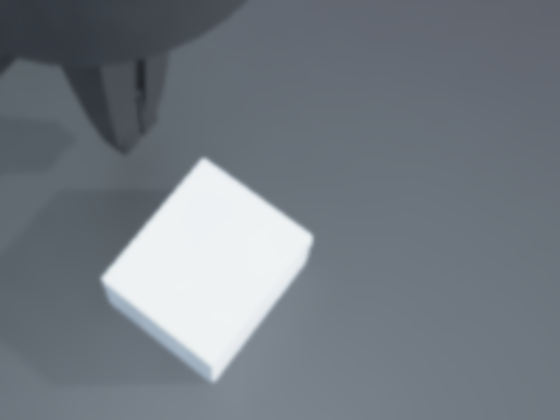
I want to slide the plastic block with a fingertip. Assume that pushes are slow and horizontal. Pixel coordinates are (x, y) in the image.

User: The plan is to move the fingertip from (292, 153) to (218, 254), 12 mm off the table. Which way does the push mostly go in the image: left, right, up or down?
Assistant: down

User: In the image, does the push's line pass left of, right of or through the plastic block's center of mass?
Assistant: Through it

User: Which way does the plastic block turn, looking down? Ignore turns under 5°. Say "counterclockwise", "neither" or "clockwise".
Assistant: neither
